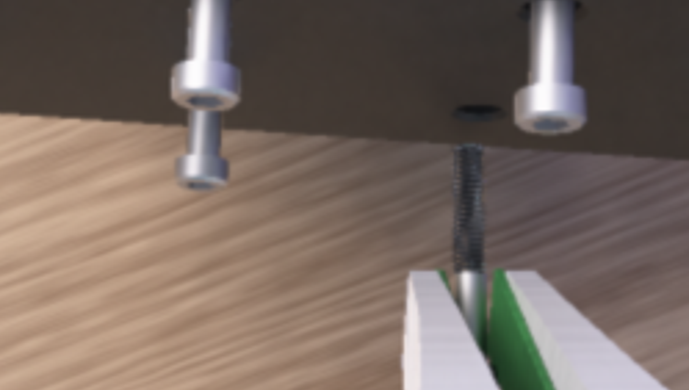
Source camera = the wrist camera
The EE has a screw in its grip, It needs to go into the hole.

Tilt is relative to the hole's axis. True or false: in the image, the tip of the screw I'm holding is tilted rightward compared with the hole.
False
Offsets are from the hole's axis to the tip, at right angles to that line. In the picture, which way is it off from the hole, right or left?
left
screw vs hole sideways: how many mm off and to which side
1.1 mm, left
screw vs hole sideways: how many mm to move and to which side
1.1 mm, right
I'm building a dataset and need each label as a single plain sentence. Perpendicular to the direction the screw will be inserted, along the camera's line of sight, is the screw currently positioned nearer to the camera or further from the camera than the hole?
It is positioned further from the camera.
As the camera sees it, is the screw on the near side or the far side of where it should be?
the far side
